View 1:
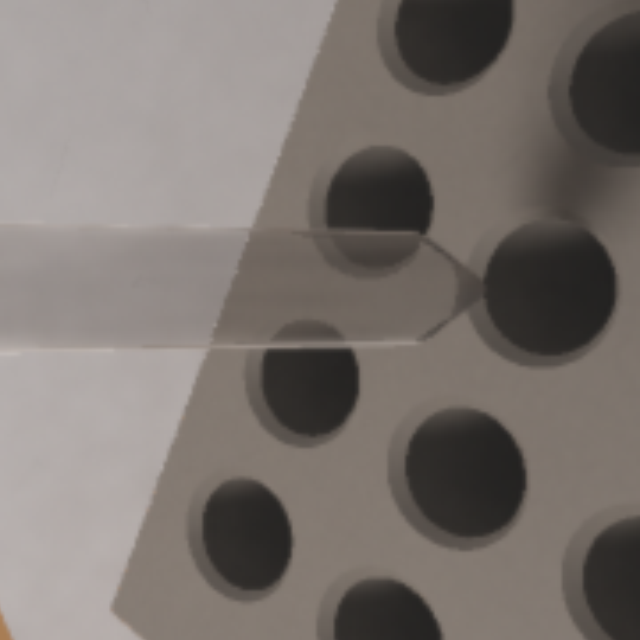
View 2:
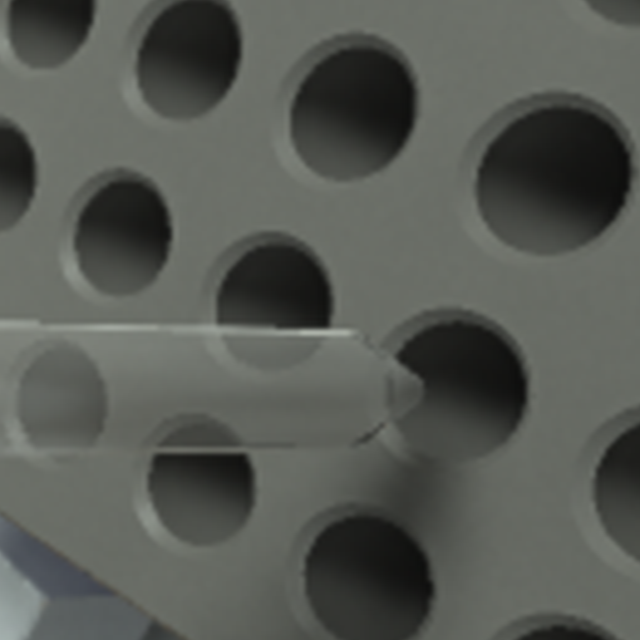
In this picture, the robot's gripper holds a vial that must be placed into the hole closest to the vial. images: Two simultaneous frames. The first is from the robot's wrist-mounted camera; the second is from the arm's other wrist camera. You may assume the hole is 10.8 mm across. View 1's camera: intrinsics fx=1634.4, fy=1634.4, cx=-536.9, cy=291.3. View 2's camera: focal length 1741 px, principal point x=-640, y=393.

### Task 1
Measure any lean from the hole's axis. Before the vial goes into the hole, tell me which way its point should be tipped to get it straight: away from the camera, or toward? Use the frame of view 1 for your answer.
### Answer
Toward

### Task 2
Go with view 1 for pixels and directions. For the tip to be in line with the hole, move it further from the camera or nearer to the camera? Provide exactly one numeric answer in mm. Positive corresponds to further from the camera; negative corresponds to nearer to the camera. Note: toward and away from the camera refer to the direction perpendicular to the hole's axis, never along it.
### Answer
-1.1

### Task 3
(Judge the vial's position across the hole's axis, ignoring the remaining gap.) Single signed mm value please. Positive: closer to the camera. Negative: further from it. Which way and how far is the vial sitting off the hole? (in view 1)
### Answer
-1.1
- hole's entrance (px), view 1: x=538, y=287
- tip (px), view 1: x=471, y=288
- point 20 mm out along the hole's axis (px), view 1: x=350, y=285
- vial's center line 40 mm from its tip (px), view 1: x=75, y=287
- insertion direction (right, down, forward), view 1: [0.93, 0.00, 0.36]
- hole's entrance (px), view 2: x=445, y=391
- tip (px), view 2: x=410, y=390
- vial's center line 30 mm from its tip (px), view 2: x=107, y=390
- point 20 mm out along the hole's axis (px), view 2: x=268, y=392
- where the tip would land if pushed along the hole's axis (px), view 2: x=460, y=390
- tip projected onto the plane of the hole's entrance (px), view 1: x=524, y=288
